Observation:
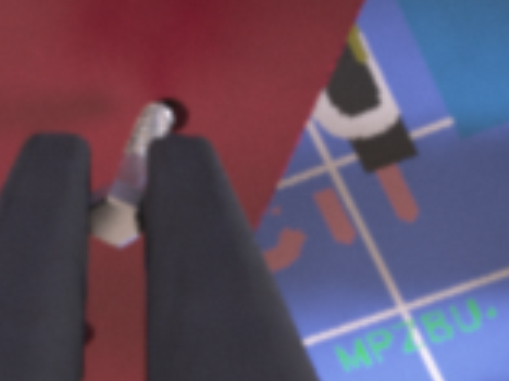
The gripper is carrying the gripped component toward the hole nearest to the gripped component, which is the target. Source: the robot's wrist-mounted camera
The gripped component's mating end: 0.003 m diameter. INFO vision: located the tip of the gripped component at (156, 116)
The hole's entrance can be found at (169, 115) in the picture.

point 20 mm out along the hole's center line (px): (155, 226)
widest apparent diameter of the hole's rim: 40 px
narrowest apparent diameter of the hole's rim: 35 px
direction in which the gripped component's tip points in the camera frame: [0.23, -0.47, 0.85]

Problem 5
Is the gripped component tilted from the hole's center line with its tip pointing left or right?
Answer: right

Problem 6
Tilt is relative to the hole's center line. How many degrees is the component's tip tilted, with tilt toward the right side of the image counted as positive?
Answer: 8°
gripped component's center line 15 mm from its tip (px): (118, 208)
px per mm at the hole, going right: 10.3

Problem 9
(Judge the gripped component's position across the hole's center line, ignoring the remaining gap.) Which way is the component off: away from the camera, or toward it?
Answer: toward

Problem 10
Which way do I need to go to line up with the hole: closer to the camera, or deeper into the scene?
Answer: Deeper into the scene.
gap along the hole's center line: 3.0 mm
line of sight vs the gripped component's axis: 35 degrees

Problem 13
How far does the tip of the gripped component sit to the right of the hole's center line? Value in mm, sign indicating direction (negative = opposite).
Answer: -1.2

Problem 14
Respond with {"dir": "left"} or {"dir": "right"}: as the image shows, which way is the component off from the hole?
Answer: {"dir": "left"}
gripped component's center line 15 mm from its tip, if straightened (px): (145, 199)
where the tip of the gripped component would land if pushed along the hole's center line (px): (158, 102)
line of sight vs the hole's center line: 29 degrees

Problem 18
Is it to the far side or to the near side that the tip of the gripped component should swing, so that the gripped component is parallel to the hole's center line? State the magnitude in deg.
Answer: far side, 6 degrees
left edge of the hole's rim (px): (149, 113)
